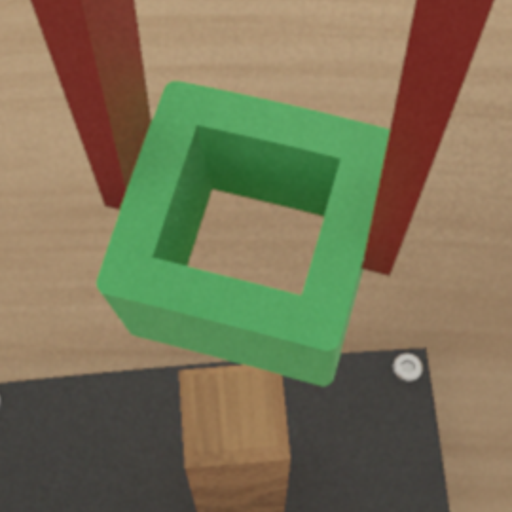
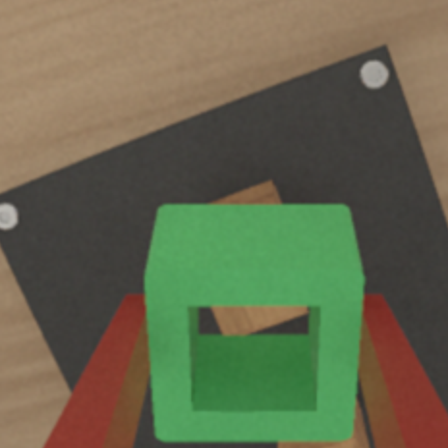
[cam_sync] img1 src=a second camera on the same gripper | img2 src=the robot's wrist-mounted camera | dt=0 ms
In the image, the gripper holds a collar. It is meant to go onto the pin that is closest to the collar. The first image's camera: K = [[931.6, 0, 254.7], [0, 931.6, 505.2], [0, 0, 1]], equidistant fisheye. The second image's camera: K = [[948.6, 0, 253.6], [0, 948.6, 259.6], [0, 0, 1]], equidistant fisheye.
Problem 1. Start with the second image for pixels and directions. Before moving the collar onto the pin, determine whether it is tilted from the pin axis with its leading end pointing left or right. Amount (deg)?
0°

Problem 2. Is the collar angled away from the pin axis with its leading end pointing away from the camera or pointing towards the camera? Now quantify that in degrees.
Towards, 10°

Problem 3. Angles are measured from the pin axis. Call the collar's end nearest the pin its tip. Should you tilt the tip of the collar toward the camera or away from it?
away

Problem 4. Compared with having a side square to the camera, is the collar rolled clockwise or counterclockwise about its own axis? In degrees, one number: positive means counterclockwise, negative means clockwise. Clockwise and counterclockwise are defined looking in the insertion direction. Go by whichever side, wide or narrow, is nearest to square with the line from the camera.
0

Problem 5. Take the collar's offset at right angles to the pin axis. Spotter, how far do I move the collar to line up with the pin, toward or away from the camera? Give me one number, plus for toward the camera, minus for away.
-12 mm

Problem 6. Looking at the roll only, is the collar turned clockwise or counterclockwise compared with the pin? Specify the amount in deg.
Clockwise, 21°

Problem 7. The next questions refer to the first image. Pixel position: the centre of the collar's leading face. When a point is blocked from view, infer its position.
x=256, y=262

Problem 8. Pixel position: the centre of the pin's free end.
x=233, y=410

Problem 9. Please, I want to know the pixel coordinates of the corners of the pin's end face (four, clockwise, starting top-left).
x=190, y=376, x=270, y=369, x=277, y=445, x=195, y=452

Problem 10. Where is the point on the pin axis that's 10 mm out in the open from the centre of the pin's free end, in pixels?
x=231, y=389

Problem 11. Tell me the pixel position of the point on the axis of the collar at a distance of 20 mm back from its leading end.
x=248, y=209

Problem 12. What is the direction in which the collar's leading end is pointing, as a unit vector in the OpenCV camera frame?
[0.05, 0.07, 1.00]

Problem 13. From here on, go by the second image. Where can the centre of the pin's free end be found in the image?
x=250, y=292

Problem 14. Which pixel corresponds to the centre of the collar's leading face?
x=253, y=287

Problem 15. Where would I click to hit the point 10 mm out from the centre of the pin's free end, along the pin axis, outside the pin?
x=250, y=310

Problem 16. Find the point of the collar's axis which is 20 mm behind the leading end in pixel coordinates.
x=254, y=356

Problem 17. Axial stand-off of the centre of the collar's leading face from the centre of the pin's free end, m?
0.031 m

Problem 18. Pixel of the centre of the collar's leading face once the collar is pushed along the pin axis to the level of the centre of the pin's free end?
x=253, y=232

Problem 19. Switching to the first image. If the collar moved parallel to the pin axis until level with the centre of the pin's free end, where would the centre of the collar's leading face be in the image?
x=256, y=346

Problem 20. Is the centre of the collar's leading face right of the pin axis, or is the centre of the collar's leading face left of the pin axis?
Right
